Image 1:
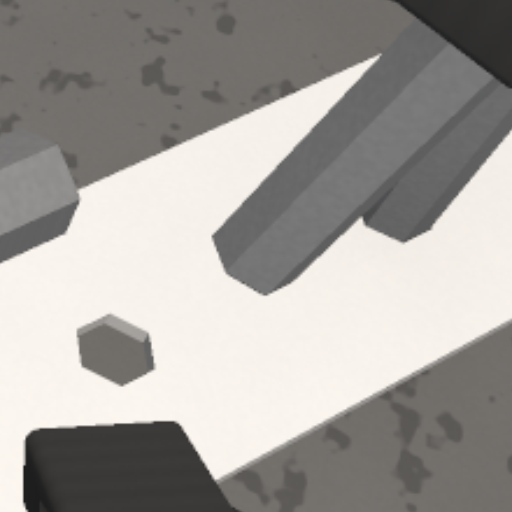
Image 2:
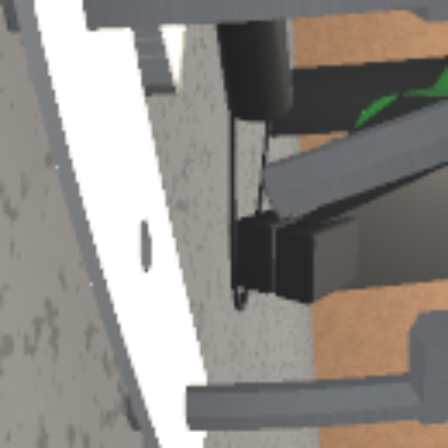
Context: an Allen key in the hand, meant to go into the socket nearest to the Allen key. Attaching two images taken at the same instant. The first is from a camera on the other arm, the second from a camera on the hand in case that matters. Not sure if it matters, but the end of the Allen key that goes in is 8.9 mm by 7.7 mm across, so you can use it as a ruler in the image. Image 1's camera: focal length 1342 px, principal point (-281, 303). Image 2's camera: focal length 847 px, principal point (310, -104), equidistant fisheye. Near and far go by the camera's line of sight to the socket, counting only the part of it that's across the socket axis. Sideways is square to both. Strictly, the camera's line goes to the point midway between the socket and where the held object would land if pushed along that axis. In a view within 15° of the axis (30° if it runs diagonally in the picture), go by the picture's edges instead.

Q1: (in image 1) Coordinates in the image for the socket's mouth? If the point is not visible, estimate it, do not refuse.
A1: (115, 349)

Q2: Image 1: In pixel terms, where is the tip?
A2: (248, 262)

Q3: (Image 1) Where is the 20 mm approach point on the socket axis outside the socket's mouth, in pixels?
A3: (174, 244)

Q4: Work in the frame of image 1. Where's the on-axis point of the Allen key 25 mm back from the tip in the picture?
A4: (430, 79)

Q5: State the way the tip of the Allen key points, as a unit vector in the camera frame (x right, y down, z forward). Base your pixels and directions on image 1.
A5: [-0.31, 0.59, 0.74]

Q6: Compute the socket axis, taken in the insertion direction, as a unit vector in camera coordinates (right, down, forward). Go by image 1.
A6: [-0.04, 0.54, 0.84]

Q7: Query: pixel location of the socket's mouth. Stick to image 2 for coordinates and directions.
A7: (145, 246)

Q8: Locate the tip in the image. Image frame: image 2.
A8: (270, 192)

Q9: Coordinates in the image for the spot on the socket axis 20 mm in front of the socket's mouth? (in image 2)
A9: (280, 241)

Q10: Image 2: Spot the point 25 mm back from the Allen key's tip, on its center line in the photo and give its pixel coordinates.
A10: (432, 135)

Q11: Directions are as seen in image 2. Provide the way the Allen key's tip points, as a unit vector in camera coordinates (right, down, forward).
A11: [-0.93, 0.36, 0.05]

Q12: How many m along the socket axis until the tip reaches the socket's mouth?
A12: 0.0191 m

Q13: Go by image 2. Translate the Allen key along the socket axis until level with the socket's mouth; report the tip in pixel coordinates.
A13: (142, 197)

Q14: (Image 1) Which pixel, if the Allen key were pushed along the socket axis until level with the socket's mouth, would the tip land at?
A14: (183, 361)

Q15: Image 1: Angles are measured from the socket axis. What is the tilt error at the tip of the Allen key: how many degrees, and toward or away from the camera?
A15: 14° toward the camera

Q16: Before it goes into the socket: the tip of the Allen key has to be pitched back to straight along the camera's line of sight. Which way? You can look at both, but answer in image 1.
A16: Away from the lens

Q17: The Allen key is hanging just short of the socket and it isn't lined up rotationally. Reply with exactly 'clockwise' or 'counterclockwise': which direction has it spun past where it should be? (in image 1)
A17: counterclockwise

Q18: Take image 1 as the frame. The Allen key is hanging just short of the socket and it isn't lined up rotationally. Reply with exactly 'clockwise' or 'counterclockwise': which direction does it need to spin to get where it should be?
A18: clockwise

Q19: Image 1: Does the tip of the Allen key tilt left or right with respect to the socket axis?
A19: Left

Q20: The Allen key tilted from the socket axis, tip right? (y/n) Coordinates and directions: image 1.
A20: No

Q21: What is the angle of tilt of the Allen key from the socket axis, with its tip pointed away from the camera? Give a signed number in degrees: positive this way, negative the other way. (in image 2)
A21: 9

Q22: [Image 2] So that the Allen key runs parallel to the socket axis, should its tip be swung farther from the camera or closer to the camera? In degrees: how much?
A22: Closer, 9°

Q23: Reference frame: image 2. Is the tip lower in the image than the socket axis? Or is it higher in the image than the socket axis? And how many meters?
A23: Higher, 0.0074 m
